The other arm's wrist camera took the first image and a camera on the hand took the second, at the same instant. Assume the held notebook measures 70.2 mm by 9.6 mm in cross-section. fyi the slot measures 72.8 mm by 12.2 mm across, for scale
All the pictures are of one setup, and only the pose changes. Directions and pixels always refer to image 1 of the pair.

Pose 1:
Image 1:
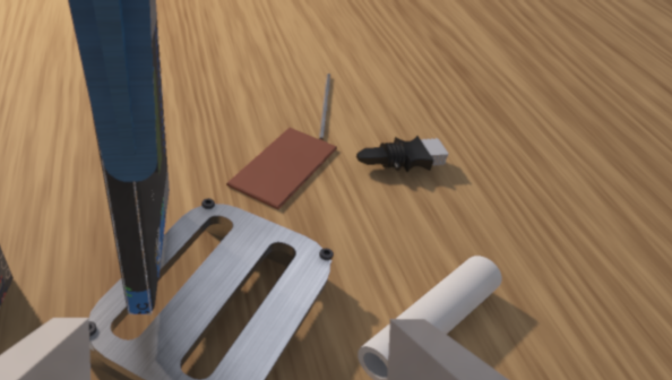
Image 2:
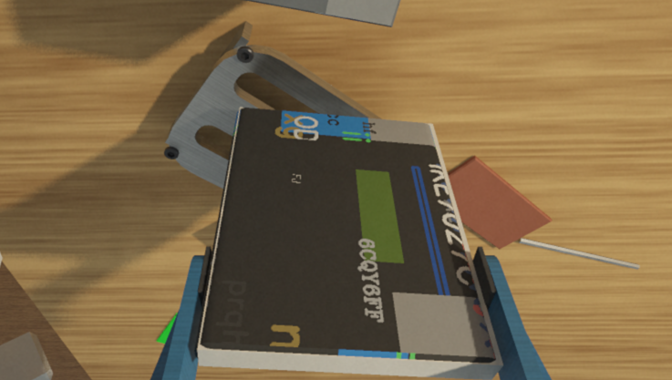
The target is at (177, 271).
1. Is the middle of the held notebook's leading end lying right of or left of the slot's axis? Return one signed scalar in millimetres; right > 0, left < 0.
-9
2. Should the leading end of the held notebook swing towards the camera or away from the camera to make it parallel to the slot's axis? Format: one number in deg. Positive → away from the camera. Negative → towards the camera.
1
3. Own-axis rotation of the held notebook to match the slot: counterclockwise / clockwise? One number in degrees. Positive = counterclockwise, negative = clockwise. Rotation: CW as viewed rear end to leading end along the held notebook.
-31
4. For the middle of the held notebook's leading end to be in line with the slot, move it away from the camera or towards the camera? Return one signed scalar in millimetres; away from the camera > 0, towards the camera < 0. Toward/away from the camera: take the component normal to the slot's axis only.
-7
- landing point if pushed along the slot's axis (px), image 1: (152, 260)

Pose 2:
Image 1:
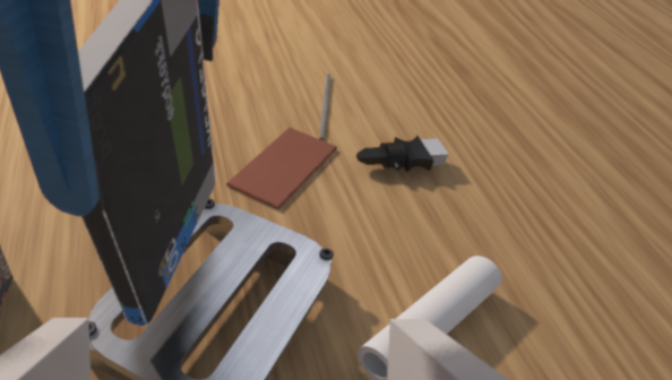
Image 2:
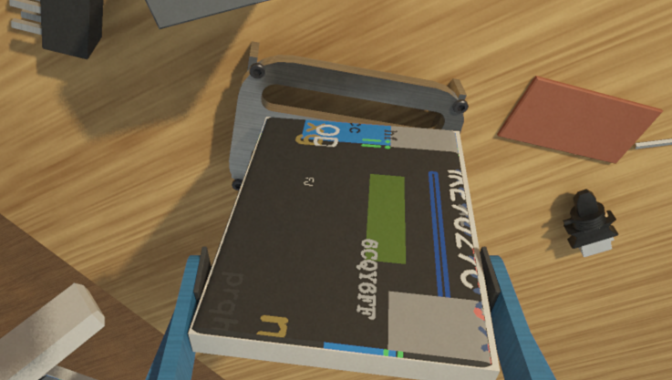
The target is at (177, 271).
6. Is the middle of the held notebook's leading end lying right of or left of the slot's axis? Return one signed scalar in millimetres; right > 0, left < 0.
0
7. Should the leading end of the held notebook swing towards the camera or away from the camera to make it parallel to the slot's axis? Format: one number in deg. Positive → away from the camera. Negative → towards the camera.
-7
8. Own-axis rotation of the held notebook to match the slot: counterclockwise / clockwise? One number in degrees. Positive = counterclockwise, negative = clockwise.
-12
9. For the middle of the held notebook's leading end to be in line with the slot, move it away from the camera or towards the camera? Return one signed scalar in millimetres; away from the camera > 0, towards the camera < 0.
0
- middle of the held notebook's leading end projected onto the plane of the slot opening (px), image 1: (176, 270)

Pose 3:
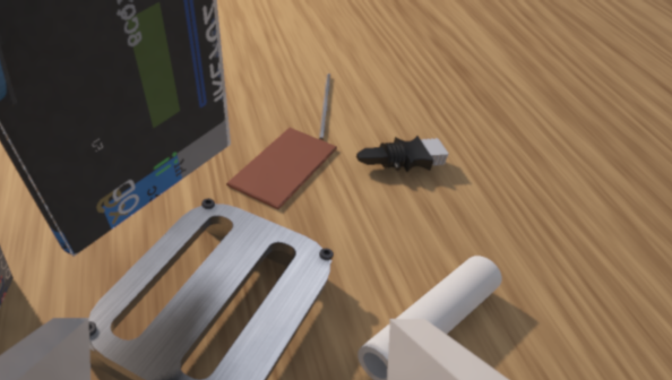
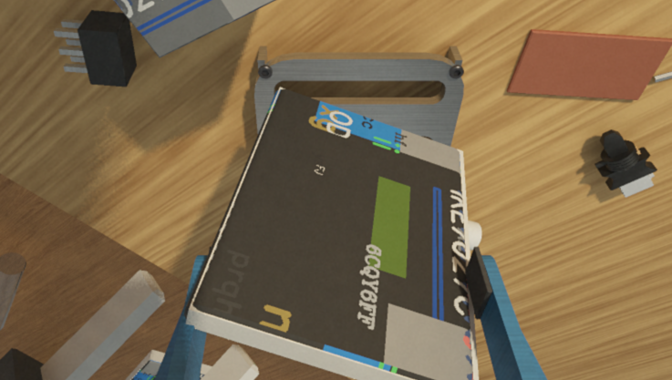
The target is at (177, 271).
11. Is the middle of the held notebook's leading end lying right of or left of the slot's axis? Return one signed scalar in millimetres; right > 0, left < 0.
-8
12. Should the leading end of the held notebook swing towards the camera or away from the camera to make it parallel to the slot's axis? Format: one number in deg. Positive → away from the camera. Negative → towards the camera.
-8
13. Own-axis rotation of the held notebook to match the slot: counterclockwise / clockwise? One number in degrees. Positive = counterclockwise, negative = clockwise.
16
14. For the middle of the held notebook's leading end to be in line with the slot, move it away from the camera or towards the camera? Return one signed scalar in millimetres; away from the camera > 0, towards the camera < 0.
-6
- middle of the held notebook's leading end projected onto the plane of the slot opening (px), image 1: (157, 262)

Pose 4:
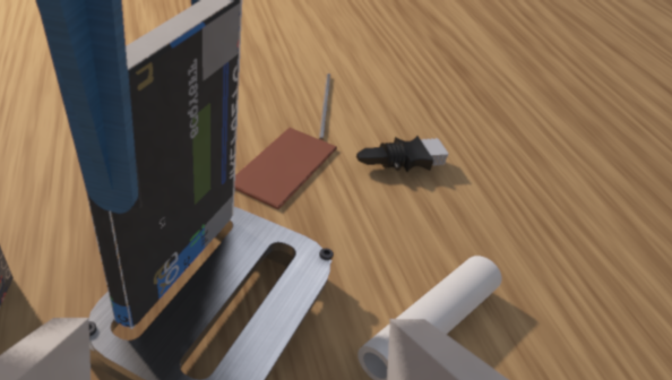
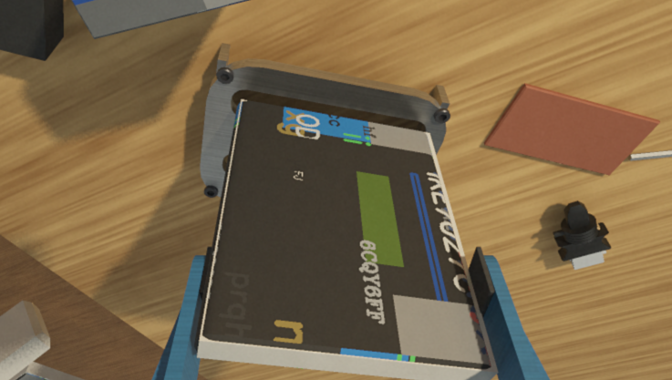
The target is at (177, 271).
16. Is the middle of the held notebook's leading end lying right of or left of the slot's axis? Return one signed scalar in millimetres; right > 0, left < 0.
1
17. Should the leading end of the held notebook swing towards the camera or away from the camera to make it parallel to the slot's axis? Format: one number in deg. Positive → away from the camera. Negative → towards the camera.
0
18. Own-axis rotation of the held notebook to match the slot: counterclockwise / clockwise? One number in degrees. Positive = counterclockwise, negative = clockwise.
0
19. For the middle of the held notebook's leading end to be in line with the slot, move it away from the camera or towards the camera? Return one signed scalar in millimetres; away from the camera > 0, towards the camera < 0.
-1
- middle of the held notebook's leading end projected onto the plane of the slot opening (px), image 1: (179, 268)

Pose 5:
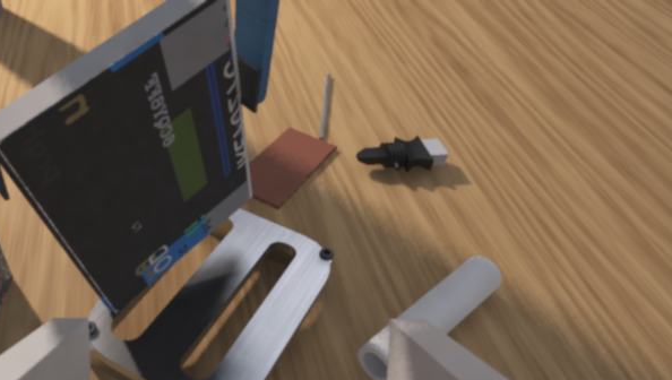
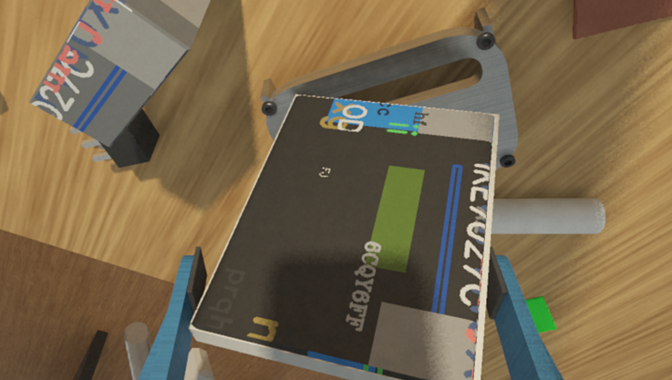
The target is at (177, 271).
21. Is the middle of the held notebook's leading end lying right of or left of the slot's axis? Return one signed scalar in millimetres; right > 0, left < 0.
1
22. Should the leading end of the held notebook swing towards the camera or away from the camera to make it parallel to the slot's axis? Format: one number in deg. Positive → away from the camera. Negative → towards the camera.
-12
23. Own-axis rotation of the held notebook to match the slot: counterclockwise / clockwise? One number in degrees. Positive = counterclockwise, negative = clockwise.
16
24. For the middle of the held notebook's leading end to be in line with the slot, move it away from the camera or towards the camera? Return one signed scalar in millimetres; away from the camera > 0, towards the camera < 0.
-3
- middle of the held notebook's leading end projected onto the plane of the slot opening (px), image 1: (180, 264)
